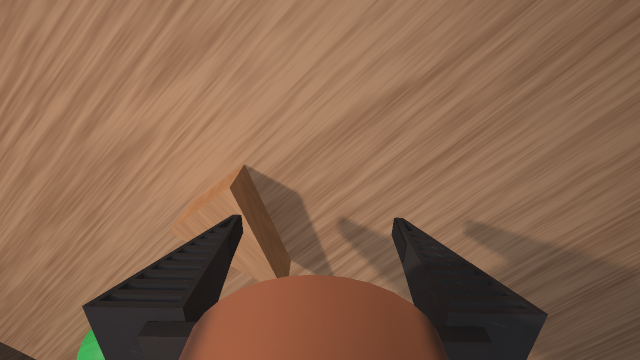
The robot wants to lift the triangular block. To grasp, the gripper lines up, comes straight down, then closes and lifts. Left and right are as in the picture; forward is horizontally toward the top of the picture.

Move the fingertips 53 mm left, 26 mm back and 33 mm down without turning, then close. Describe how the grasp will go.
It's held firmly, and lifts cleanly.

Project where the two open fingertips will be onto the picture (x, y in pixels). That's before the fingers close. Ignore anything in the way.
(176, 229) and (294, 231)

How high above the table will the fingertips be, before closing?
20 mm

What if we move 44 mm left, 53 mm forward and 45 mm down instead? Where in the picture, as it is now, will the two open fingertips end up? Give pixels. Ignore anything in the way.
(173, 101) and (307, 104)

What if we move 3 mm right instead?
(247, 223) and (397, 226)

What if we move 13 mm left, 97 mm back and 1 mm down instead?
(239, 348) and (357, 350)

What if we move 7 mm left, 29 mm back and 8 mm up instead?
(231, 279) and (376, 282)

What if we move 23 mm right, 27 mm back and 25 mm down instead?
(294, 238) and (416, 240)

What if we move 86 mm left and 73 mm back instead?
(114, 324) and (239, 326)

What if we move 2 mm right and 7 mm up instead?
(243, 231) and (400, 234)
